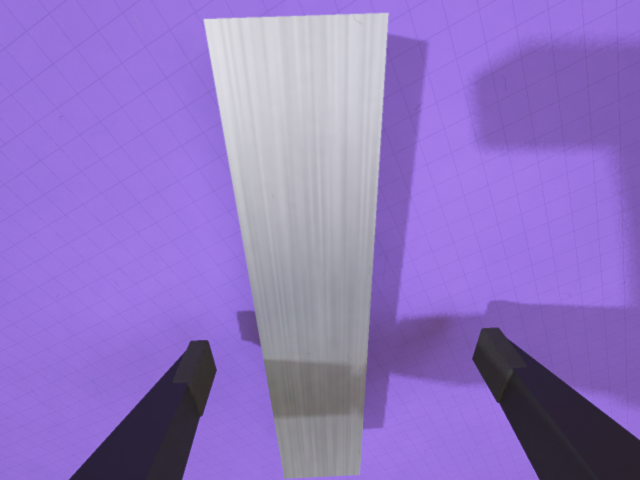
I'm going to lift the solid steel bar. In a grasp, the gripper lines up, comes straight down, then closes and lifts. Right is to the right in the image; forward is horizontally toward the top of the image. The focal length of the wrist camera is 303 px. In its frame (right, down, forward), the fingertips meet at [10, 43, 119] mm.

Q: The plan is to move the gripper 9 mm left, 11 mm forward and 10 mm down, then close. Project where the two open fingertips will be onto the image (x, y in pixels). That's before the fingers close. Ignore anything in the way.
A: [192, 316] and [448, 305]

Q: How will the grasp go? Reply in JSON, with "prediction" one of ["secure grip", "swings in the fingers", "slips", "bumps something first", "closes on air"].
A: {"prediction": "secure grip"}

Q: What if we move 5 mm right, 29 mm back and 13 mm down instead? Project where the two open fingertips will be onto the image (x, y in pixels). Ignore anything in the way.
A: [242, 376] and [458, 366]
